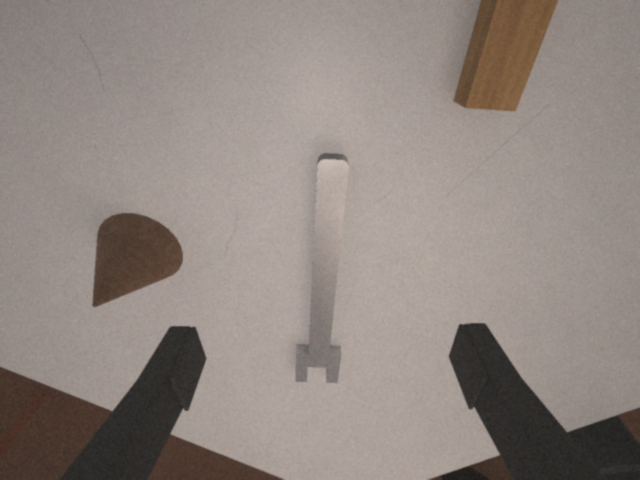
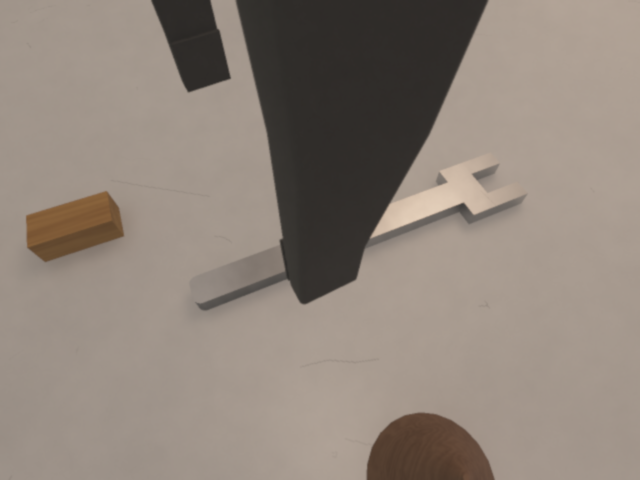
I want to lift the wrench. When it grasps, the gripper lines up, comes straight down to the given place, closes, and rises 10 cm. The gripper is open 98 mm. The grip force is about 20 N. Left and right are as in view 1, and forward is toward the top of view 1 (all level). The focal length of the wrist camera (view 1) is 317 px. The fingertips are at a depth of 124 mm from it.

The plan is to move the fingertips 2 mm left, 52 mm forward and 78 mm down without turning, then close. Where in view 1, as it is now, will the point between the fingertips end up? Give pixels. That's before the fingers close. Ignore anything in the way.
[321, 146]

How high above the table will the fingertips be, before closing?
9 mm

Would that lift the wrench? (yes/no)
no

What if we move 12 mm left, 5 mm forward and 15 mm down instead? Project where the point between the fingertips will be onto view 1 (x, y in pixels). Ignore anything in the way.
[298, 303]

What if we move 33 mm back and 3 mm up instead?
[325, 396]
